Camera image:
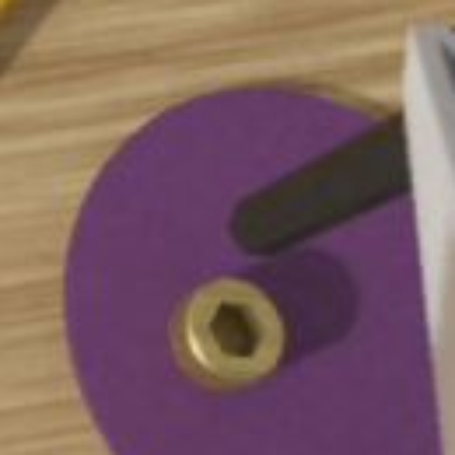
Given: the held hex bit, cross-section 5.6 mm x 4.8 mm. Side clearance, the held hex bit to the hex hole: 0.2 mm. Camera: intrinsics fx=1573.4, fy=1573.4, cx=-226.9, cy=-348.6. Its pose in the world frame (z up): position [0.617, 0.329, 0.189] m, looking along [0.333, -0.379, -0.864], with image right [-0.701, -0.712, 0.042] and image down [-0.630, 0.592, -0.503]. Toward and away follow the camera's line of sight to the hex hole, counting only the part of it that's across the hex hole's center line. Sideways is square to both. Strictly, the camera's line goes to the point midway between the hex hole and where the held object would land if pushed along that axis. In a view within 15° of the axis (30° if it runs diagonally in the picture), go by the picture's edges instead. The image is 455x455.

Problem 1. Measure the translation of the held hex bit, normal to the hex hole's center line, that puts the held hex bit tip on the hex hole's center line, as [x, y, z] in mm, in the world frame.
[-7.4, 0.8, 0.0]
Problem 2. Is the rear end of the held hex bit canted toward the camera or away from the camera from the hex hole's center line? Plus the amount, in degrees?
Away, 6°
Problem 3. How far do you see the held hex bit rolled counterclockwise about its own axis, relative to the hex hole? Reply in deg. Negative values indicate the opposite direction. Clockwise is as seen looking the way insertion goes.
5
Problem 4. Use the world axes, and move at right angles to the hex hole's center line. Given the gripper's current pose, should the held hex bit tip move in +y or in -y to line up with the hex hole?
+y
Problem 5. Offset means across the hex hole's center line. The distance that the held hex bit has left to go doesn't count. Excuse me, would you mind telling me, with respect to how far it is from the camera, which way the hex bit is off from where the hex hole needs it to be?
Too near the camera
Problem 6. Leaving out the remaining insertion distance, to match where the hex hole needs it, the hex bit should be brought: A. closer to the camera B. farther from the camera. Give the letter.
B
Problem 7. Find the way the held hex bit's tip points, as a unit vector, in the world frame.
[0.06, 0.09, -0.99]
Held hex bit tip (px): (253, 229)
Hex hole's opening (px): (236, 329)
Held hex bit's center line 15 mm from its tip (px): (323, 193)
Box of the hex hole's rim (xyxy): [209, 301, 263, 357]
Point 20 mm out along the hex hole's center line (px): (299, 301)
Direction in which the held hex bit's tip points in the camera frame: [-0.15, 0.52, 0.84]
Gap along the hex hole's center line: 23.8 mm
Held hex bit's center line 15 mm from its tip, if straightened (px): (306, 197)
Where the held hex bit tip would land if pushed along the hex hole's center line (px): (186, 270)
